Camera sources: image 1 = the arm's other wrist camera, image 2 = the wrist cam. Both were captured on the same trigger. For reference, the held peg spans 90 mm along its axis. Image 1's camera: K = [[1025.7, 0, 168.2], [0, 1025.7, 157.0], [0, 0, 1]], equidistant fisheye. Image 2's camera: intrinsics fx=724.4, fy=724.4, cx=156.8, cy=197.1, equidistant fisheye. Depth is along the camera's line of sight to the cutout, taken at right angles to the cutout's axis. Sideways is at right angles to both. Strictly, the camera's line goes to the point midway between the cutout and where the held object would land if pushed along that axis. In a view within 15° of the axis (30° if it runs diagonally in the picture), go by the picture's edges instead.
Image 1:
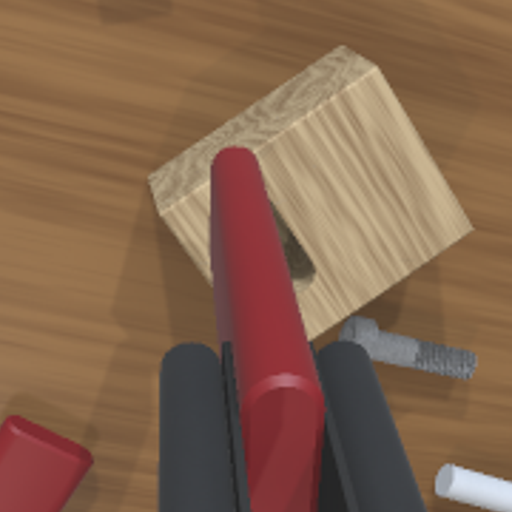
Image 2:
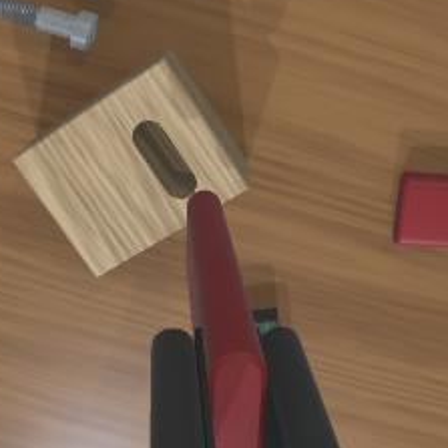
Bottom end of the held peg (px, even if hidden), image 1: (233, 209)
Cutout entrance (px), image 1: (274, 245)
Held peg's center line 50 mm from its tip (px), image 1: (253, 322)
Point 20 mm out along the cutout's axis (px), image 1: (293, 279)
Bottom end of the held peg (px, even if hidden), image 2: (203, 234)
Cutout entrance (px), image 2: (164, 160)
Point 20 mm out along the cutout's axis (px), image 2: (157, 180)
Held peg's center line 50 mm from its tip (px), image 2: (217, 315)
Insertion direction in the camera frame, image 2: [0.10, -0.32, 0.94]
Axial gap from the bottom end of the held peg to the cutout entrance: 20.1 mm
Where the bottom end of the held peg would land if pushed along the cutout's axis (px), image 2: (206, 210)
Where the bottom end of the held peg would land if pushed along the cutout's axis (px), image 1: (218, 180)
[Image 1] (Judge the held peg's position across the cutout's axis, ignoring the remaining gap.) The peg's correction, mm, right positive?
3.6 mm
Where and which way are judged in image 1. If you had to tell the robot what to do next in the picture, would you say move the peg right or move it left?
I'd say move it right.
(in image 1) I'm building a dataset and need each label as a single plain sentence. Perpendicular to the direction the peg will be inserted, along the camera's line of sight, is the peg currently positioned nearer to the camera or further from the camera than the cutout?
It is positioned nearer to the camera.
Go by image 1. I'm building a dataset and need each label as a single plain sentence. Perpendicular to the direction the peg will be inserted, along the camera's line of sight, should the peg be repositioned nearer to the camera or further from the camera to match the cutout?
It should be repositioned further from the camera.
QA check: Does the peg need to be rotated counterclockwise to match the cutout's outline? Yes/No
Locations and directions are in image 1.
Yes
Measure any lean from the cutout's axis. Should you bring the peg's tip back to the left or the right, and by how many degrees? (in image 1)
The left, 6°
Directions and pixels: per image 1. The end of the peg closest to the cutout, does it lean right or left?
It leans right.
